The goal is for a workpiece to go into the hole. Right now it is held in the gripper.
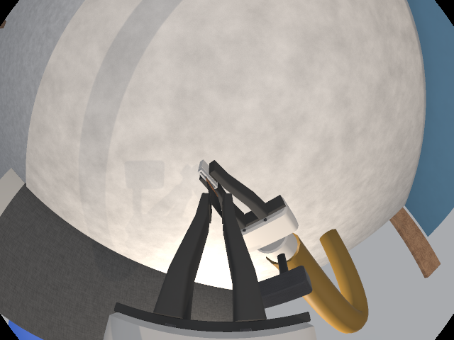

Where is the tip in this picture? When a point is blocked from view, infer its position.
(211, 184)
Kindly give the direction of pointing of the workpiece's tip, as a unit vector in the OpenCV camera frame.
[-0.19, -0.38, 0.90]
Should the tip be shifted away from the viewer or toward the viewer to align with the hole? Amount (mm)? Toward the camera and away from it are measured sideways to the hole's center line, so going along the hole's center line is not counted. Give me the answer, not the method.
5.1 mm toward
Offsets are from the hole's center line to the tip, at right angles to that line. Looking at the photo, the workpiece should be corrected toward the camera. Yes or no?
Yes
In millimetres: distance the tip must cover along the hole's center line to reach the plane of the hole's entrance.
0.6 mm
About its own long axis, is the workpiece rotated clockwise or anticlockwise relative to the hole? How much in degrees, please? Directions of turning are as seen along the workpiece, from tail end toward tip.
8° clockwise
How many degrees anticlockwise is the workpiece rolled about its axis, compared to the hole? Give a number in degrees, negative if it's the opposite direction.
-8
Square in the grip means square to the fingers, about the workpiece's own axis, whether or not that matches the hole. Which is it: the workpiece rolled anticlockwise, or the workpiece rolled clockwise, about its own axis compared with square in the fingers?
Anticlockwise
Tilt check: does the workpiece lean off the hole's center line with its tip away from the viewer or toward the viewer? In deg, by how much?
8° away
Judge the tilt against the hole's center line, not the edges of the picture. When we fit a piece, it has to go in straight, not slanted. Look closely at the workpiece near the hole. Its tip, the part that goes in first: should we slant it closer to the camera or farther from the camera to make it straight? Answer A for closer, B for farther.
A
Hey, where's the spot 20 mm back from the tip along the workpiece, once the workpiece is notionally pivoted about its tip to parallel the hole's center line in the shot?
(210, 196)
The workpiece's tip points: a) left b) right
a
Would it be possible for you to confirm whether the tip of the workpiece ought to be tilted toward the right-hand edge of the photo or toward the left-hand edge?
It ought to be tilted toward the right-hand edge.
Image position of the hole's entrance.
(207, 180)
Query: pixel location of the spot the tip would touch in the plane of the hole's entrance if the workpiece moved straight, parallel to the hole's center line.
(211, 184)
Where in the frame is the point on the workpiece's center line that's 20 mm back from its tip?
(213, 194)
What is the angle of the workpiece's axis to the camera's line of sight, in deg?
28
